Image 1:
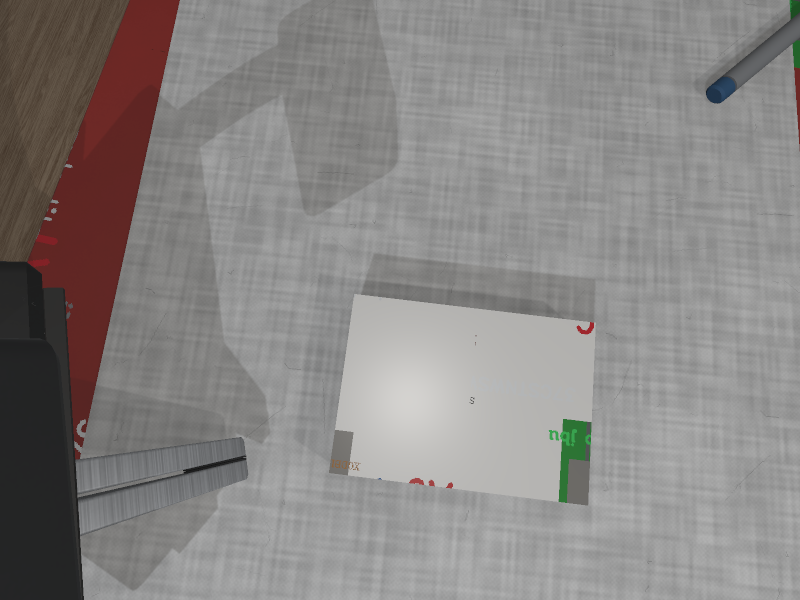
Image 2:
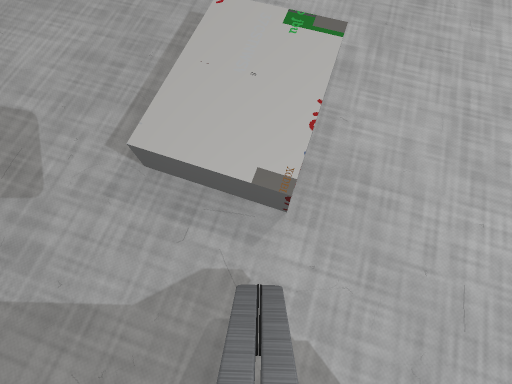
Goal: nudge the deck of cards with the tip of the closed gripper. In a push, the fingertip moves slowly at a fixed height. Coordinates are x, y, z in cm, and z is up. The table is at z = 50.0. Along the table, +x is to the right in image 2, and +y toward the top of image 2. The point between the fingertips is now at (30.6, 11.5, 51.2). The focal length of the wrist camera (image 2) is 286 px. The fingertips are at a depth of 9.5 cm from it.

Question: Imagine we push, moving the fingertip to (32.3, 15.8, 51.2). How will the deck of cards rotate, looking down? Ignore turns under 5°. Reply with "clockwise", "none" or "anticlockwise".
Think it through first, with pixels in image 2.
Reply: The push goes from (259, 288) to (301, 173).
In image 2, it goes mostly up.
The center of mass is at (248, 92). Projected to the push's height, it's at (248, 87).
The push's line passes right of the center of mass.
Pushing up, right of the center of mass, turns it counterclockwise.
Answer: anticlockwise

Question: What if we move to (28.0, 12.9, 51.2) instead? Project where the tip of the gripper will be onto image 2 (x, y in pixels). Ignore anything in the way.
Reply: (184, 246)

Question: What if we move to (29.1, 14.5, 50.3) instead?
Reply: (223, 213)
